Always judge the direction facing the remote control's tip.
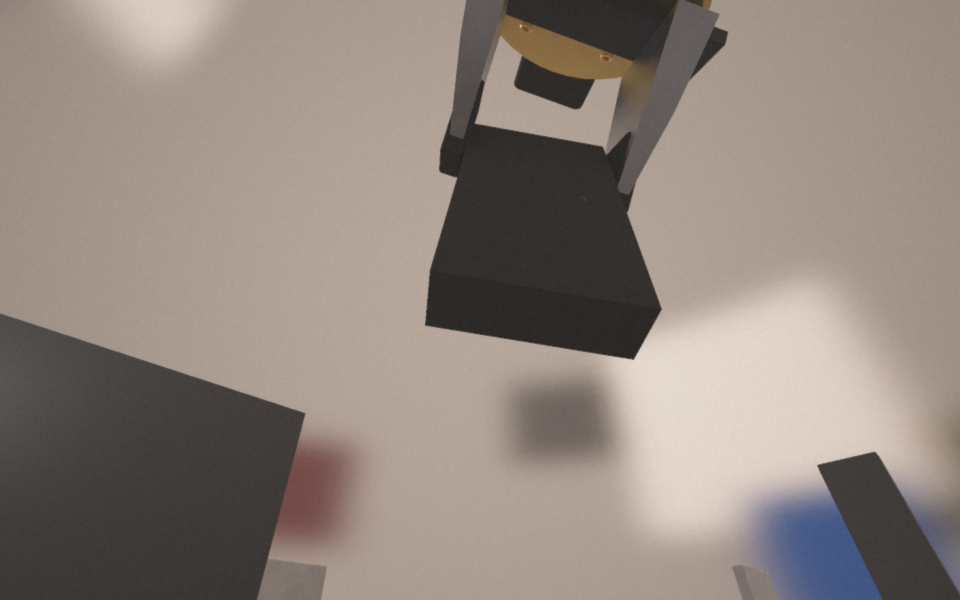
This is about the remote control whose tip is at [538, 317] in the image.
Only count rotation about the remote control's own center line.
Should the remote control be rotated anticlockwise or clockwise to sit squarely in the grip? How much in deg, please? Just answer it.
7.8 degrees clockwise
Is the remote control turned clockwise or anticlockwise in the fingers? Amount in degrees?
7.8 degrees anticlockwise
